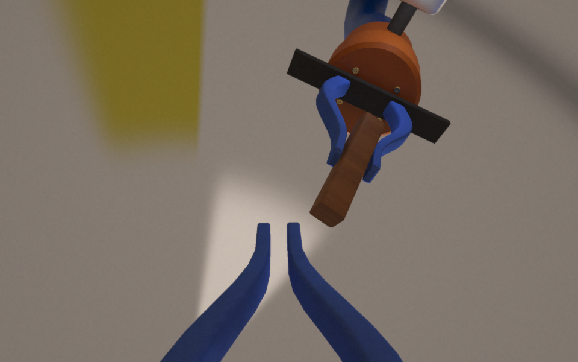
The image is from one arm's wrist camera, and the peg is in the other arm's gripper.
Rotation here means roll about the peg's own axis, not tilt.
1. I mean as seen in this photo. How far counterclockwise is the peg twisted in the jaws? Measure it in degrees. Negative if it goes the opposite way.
-8.9
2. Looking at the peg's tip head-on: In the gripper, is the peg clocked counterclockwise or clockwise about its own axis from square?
Clockwise
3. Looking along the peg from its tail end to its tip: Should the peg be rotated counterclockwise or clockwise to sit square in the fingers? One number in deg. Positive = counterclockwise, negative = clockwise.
-8.9
